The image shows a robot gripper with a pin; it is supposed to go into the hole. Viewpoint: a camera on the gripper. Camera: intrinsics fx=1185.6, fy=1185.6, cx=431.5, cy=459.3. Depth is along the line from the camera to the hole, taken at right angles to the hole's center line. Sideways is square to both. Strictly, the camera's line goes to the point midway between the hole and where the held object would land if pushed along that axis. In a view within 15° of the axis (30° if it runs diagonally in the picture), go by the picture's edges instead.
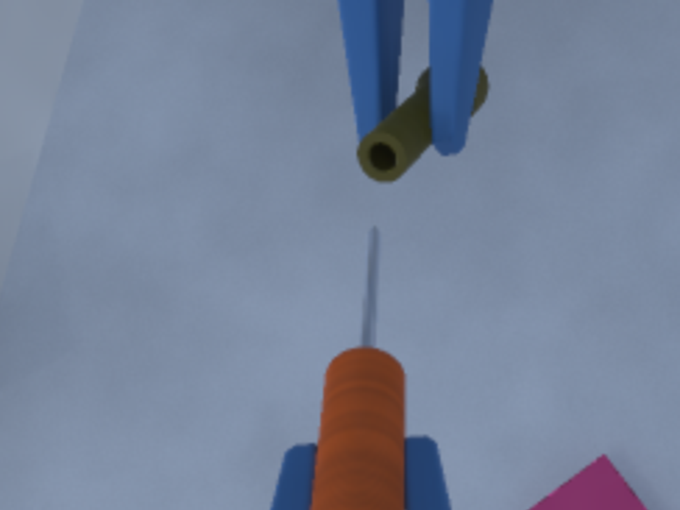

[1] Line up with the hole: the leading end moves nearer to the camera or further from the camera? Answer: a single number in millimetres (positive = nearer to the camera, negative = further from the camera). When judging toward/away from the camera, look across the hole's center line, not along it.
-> +8.5
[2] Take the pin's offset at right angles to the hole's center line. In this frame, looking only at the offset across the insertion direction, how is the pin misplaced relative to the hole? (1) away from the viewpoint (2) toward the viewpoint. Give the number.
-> 1
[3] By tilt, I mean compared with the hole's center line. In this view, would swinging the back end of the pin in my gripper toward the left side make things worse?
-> No
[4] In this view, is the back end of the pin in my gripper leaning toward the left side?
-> No
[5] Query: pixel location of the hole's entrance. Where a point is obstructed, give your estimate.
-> (381, 157)
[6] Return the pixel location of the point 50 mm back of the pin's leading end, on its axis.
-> (362, 433)
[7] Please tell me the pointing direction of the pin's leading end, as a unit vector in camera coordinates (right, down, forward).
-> [-0.01, -0.63, 0.77]
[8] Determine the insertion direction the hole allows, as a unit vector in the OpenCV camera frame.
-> [0.32, -0.54, 0.78]
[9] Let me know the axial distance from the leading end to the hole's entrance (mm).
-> 0.5 mm
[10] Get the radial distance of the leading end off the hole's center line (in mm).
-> 10.4 mm
